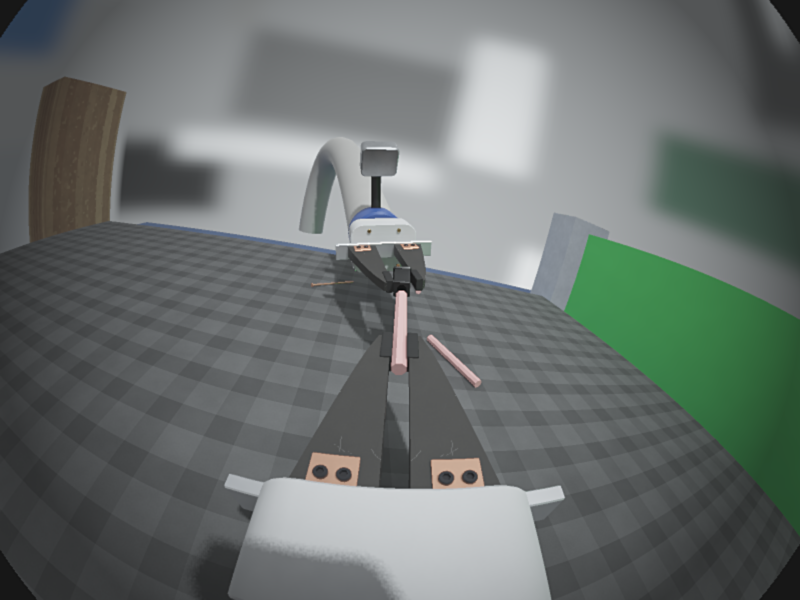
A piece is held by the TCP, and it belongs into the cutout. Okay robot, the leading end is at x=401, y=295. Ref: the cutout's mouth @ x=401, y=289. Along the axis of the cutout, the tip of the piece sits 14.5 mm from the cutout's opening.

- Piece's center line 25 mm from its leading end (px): x=400, y=311
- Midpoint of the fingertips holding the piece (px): x=399, y=340
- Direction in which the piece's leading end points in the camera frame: [0.02, -0.43, 0.90]
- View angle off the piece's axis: 26°
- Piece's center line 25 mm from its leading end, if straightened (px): x=400, y=311
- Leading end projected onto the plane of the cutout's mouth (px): x=401, y=287
